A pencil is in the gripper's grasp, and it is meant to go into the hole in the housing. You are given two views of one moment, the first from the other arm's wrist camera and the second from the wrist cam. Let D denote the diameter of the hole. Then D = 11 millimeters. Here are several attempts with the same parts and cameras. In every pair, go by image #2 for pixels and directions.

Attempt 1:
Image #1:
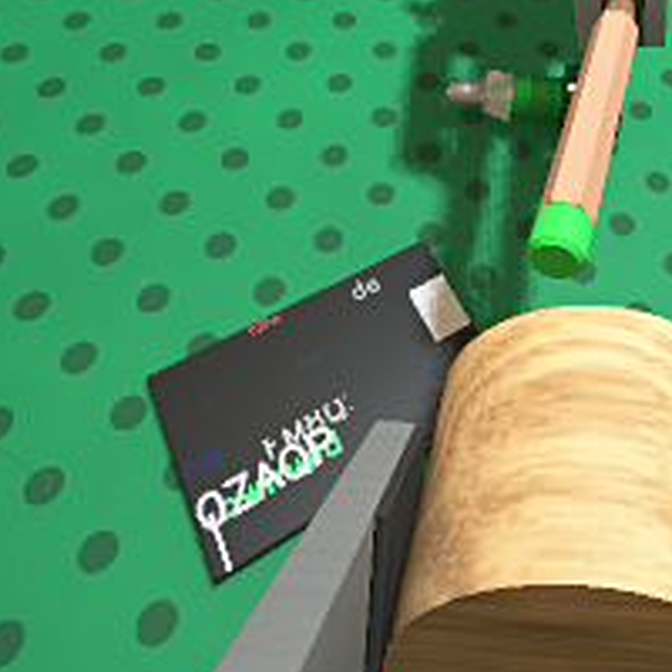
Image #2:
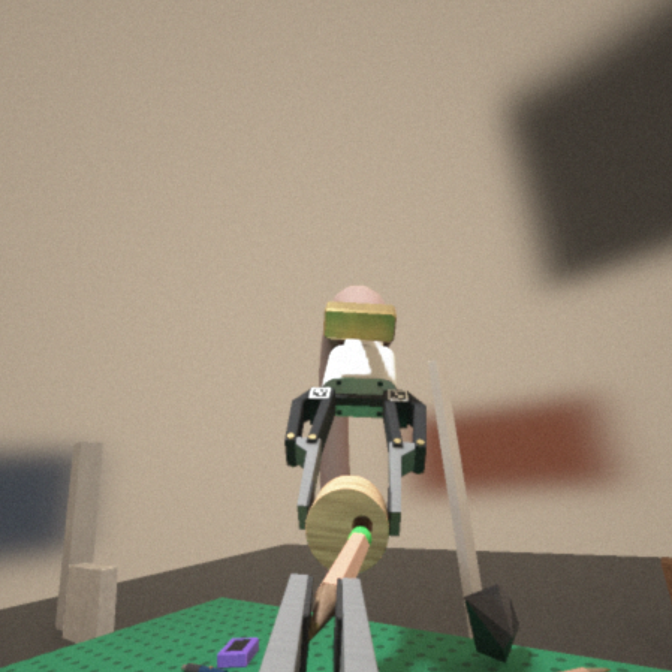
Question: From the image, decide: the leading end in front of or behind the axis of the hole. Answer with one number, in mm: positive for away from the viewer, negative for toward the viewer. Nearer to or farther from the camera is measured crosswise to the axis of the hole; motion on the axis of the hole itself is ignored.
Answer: -1.6
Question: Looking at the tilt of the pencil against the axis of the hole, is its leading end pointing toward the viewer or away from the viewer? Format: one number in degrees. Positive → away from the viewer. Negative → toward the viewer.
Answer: 2.4
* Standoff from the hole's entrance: 22.0 mm

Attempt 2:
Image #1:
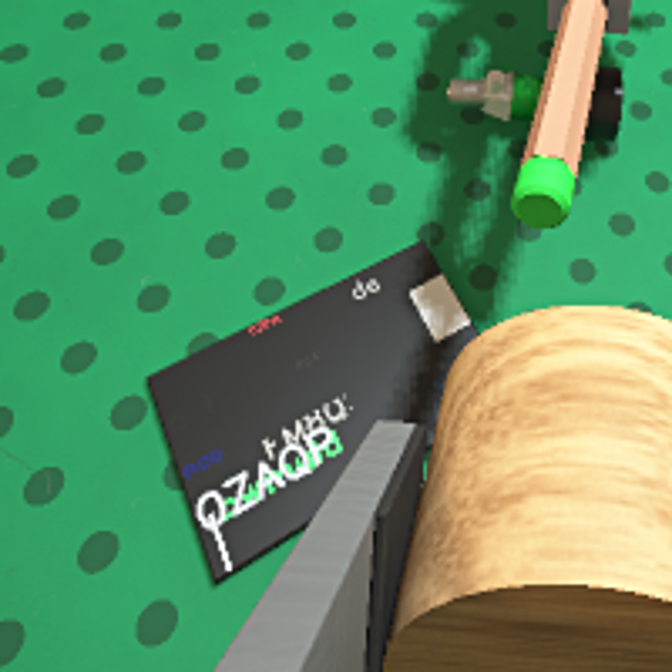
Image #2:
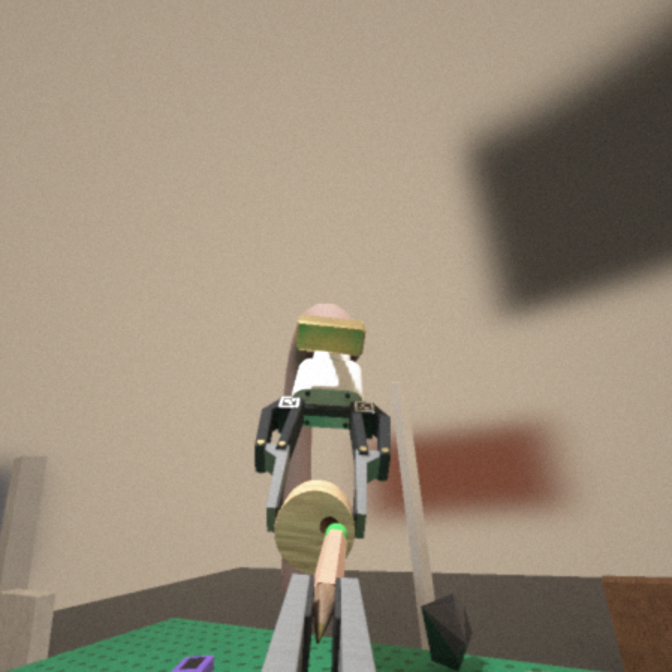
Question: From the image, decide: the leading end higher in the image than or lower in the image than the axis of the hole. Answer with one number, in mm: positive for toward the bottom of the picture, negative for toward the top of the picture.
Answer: -4.5
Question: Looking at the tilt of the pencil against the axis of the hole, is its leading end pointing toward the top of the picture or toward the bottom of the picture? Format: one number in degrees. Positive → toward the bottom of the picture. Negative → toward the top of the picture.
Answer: -0.6
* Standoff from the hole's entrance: 29.8 mm

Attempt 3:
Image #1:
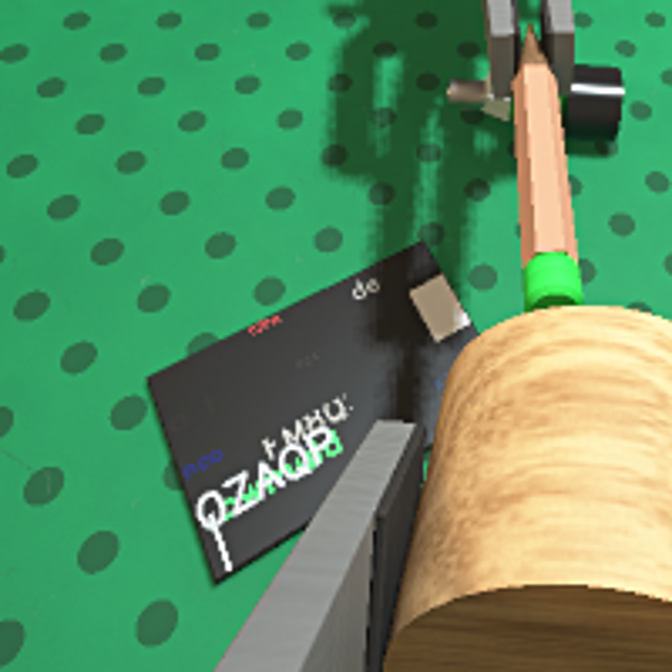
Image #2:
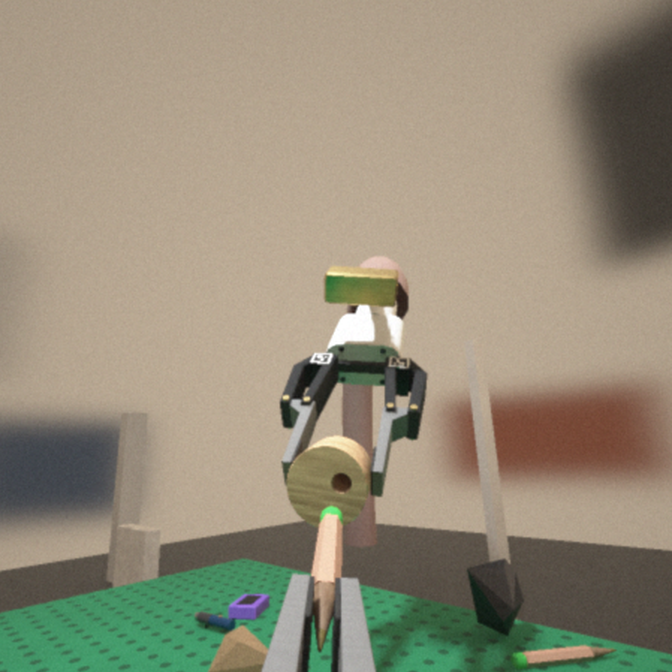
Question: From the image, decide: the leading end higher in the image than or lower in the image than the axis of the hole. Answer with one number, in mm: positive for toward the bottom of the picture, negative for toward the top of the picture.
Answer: 10.0
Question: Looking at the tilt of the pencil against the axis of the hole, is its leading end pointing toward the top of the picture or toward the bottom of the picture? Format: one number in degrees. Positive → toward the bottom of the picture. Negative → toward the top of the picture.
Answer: -1.6
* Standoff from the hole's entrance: 22.2 mm
